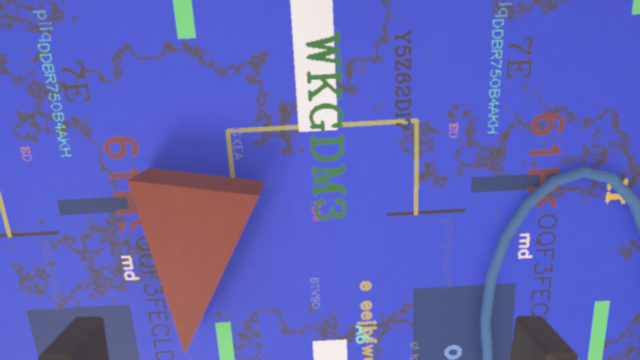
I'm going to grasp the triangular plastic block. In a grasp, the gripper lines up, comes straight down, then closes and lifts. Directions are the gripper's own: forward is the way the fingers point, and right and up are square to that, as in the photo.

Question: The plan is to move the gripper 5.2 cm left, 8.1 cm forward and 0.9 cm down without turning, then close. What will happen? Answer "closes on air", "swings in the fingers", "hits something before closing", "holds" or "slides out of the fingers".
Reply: holds

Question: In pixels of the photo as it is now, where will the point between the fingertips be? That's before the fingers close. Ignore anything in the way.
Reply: [191, 244]

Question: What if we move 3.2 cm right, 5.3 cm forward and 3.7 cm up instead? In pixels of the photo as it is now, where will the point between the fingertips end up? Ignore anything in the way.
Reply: [403, 155]

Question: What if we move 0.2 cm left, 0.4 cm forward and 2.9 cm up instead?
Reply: [305, 226]
